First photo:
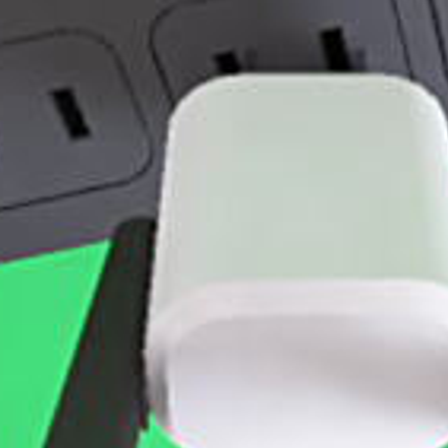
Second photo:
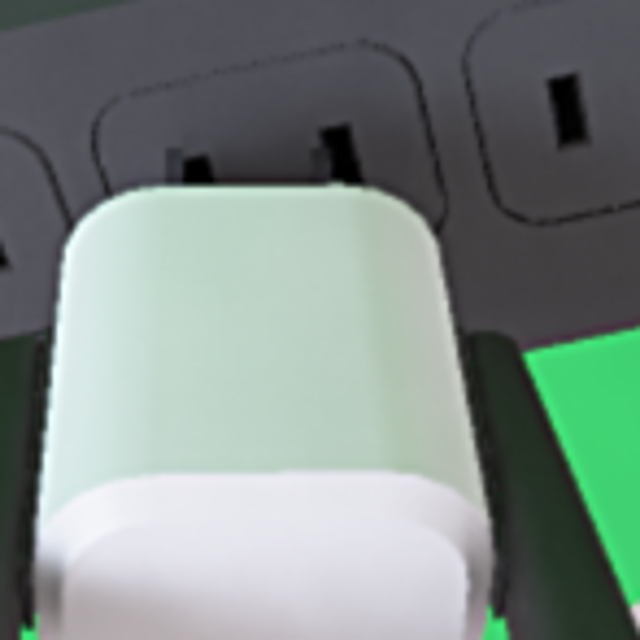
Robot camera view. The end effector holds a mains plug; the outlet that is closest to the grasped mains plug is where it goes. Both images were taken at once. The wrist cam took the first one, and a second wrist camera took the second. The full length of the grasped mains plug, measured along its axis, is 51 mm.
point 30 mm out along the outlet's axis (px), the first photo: (288, 230)
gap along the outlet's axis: 0 mm
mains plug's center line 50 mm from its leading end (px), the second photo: (265, 609)

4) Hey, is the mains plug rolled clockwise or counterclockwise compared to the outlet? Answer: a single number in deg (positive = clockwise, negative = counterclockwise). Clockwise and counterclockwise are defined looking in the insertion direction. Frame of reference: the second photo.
15

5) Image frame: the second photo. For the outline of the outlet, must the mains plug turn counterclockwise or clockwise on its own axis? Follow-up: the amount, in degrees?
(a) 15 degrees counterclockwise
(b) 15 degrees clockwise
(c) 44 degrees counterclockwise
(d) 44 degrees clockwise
a
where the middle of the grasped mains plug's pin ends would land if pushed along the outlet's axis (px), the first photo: (304, 69)
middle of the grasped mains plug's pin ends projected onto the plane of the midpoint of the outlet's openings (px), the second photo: (246, 174)
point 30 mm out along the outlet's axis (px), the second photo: (287, 404)
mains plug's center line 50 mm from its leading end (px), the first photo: (318, 383)
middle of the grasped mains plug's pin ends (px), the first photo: (304, 70)
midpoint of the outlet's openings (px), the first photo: (284, 67)
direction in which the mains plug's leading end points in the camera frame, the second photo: [-0.06, -0.54, 0.84]
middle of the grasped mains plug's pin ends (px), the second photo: (246, 175)
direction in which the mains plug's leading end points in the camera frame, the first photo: [-0.06, -0.54, 0.84]
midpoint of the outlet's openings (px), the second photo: (272, 177)
